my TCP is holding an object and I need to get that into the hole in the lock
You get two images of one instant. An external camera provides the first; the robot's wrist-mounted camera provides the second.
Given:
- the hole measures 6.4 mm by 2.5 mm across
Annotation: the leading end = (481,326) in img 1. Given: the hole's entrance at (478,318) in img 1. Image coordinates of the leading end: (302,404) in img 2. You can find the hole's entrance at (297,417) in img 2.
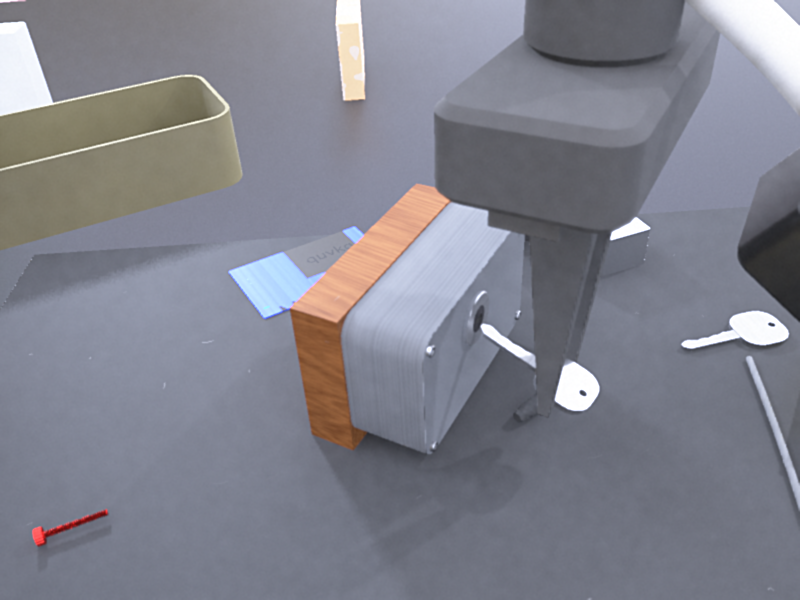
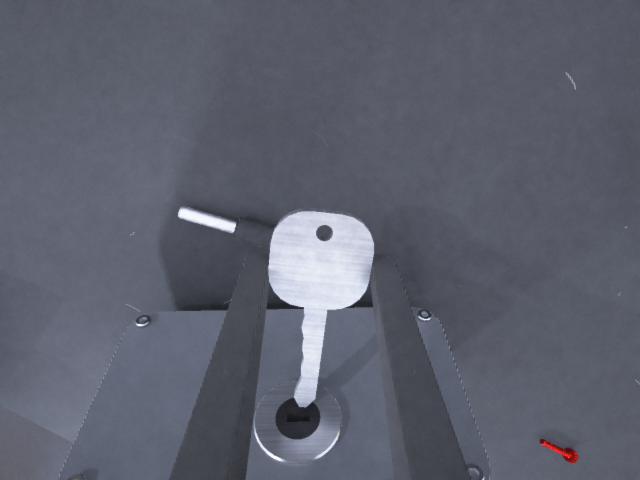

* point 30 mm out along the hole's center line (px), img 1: (546,337)
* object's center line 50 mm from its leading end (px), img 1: (581,395)
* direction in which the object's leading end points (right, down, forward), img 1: [-0.79, -0.55, 0.28]
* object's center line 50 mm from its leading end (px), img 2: (324,231)
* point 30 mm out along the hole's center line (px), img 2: (293,345)
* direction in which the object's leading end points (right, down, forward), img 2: [-0.12, 0.94, 0.31]
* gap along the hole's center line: 1.7 mm
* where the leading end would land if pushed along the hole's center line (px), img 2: (302,407)
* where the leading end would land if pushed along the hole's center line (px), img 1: (477,325)
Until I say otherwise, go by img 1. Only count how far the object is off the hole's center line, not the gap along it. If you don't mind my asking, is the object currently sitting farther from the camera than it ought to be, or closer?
farther
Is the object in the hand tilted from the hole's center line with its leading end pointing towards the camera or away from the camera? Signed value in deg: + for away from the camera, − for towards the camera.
-7
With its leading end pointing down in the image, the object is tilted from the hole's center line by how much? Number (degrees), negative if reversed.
-18
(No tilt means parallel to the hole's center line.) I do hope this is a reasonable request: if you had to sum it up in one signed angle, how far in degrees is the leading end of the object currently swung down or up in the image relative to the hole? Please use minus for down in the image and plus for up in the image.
+18°
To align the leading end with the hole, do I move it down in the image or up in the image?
up
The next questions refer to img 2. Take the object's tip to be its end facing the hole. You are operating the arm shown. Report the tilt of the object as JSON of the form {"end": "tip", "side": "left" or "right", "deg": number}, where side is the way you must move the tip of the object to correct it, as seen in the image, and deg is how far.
{"end": "tip", "side": "right", "deg": 8}
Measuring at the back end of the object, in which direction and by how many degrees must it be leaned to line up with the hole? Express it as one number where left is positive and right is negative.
+8°
